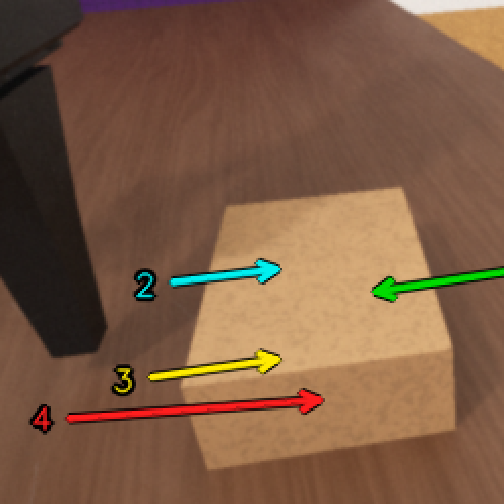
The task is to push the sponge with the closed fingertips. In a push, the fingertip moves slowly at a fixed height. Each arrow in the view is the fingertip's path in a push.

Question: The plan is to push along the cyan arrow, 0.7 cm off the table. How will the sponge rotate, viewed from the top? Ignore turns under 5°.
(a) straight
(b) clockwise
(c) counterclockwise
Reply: b

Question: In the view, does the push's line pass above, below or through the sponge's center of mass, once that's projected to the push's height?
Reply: Above it

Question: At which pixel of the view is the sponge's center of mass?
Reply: [323, 301]

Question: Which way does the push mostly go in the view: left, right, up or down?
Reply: right

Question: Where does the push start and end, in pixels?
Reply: From [173, 282] to [276, 269]
